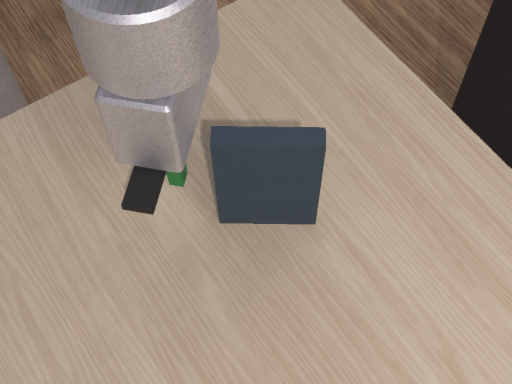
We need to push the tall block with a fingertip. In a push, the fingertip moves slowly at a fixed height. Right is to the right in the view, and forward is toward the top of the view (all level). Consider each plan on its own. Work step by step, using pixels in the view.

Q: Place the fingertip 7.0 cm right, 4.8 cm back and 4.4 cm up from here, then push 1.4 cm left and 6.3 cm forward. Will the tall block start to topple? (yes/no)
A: Center of mass: [267, 179]
Path: [281, 209] to [258, 124]
The push is 7.6 cm up, and the edge of the base is 0.8 cm past the center of mass.
Tipping takes table friction over about 0.1, and most tables have more.
Answer: yes

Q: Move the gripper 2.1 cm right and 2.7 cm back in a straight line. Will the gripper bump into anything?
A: Path of the gripper's tip: [178, 178] to [207, 212]
Height above the table: 3.2 cm to 3.2 cm
After 1.9 cm, the body of the gripper hits the tall block at [211, 125].
Answer: Yes.

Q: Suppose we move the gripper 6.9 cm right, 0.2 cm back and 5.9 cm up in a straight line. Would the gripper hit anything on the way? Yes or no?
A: Path of the gripper's tip: [178, 178] to [279, 132]
Height above the table: 3.2 cm to 9.0 cm
After 3.1 cm, a finger hits the tall block at [214, 151].
Answer: Yes
